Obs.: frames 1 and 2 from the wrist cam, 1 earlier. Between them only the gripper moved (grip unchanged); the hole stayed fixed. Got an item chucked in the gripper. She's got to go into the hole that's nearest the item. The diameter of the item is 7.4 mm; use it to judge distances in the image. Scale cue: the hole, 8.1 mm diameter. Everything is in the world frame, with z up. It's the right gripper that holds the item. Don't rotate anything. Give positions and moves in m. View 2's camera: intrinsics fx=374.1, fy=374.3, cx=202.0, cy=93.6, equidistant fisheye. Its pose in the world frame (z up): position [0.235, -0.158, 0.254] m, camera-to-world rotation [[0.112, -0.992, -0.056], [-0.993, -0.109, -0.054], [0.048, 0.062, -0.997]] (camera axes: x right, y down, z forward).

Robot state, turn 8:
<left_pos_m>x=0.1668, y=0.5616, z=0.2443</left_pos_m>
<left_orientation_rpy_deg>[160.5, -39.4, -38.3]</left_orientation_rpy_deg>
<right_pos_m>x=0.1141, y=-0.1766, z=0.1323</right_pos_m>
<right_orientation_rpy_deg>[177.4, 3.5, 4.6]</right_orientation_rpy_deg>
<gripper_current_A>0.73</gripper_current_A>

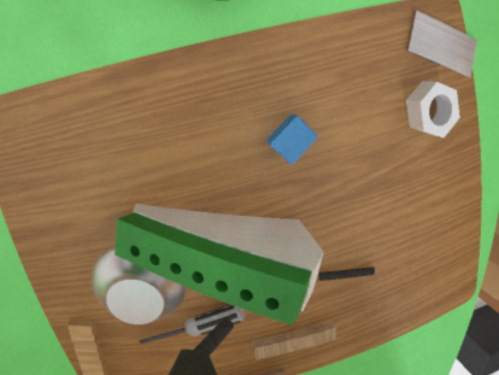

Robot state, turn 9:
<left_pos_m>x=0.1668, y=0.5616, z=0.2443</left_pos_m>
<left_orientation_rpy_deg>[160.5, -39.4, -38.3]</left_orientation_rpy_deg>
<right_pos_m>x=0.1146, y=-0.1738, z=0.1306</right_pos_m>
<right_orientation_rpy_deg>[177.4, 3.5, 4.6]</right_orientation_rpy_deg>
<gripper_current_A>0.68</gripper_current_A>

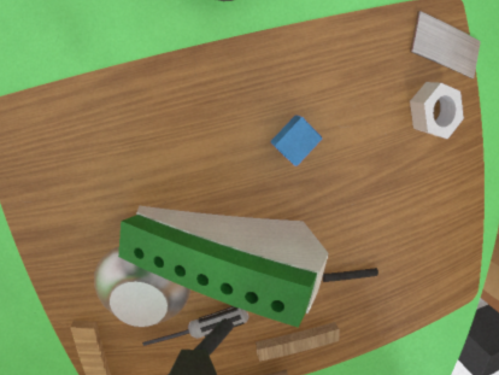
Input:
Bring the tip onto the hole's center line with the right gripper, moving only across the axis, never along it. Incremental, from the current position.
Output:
x=0.0019, y=-0.0013, z=0.0008

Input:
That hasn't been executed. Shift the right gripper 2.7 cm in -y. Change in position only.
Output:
x=0.0000, y=-0.0270, z=0.0000
